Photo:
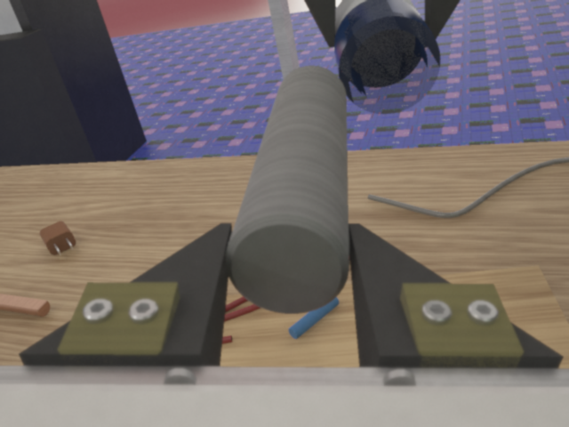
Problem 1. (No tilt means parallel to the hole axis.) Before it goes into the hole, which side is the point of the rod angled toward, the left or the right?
It's angled toward the right.
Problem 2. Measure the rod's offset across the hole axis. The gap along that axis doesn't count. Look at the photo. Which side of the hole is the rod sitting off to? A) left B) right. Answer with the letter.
A
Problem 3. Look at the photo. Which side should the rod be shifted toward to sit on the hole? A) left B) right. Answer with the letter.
B
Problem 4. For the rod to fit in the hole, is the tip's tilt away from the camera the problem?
Yes
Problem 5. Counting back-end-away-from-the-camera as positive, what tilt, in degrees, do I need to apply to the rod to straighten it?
6 degrees
